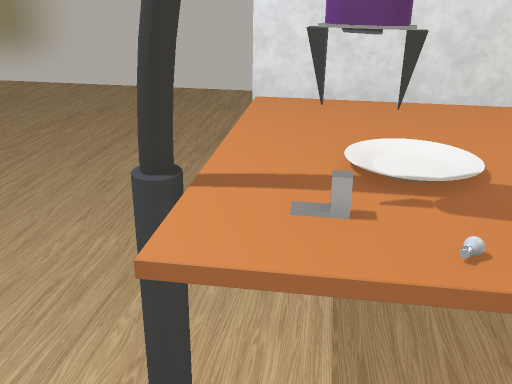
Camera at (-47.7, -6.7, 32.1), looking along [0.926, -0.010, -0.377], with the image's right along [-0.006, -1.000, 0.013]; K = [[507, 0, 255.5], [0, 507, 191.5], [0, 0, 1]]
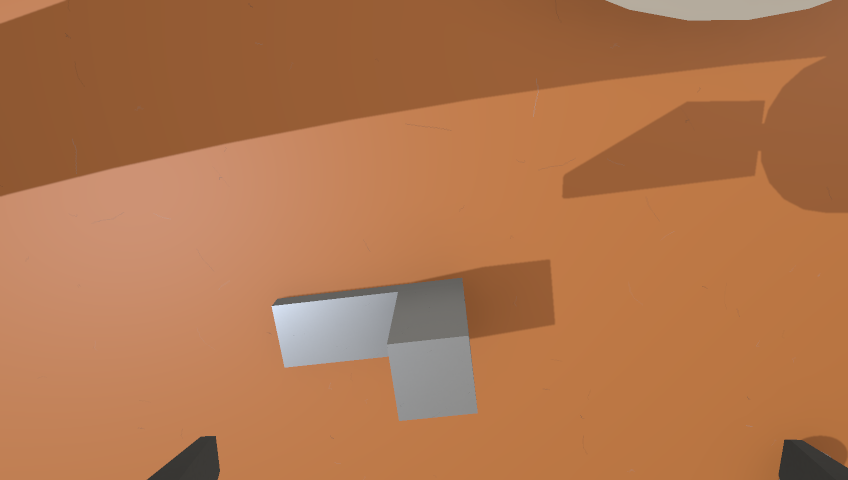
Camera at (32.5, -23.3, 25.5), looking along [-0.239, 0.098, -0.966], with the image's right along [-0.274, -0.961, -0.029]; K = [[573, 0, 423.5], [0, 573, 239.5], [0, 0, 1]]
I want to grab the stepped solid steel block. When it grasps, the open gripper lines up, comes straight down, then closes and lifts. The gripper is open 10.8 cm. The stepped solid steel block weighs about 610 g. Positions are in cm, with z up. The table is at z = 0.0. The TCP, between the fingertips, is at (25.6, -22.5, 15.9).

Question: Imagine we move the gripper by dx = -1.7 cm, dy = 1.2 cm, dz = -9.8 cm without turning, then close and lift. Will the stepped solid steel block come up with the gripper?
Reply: Yes
